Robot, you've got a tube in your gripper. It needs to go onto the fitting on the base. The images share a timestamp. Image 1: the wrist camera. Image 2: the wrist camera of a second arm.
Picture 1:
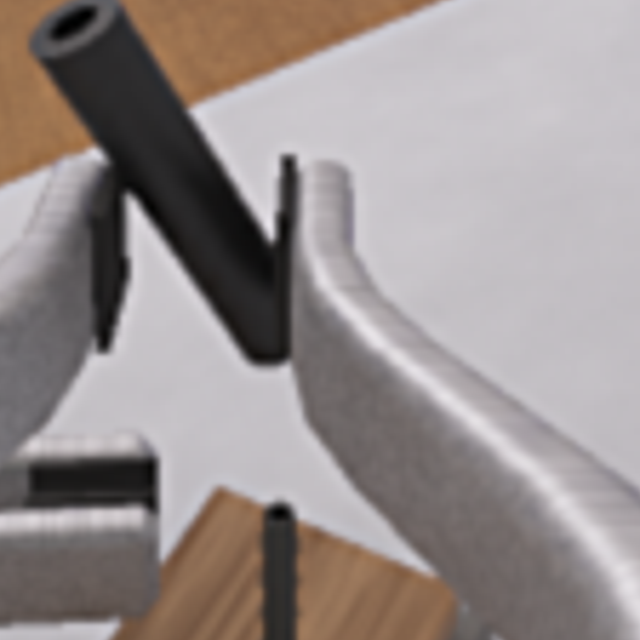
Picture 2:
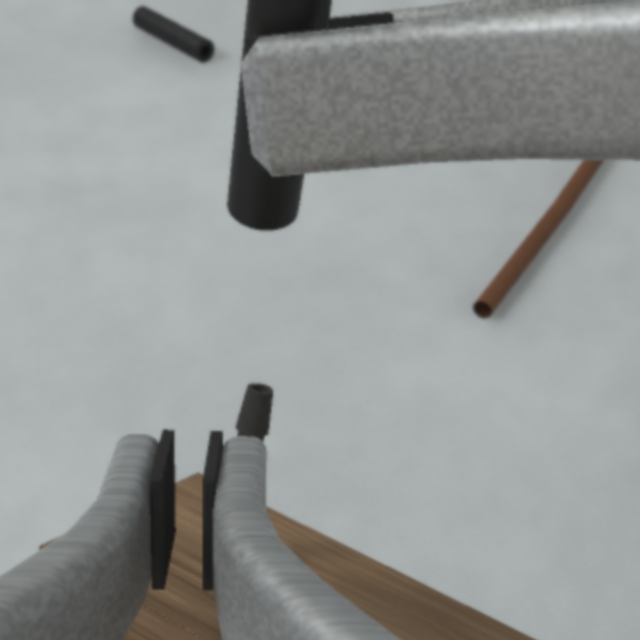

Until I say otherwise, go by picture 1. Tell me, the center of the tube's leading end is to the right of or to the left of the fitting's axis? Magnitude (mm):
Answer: right, 0.2 mm
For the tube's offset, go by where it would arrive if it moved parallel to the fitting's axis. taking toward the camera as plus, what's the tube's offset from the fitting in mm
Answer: -4.0 mm
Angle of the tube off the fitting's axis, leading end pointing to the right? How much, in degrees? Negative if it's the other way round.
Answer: 25
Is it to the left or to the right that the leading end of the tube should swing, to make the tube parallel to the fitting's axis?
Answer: left
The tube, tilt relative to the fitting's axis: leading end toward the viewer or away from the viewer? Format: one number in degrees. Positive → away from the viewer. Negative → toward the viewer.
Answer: -1
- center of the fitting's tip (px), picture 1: (279,513)
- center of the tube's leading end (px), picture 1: (281,336)
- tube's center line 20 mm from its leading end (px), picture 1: (188,196)
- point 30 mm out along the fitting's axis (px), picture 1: (279,312)
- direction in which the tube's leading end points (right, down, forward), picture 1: [0.40, 0.72, 0.56]
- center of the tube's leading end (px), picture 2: (262,209)
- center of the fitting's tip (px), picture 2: (260,388)
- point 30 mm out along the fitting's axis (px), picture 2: (307,156)
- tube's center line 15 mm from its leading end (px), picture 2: (276,102)
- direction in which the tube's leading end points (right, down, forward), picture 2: [-0.13, 0.65, 0.75]
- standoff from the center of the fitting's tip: 22.7 mm
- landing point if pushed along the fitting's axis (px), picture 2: (229,381)
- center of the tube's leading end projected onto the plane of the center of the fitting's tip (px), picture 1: (281,483)
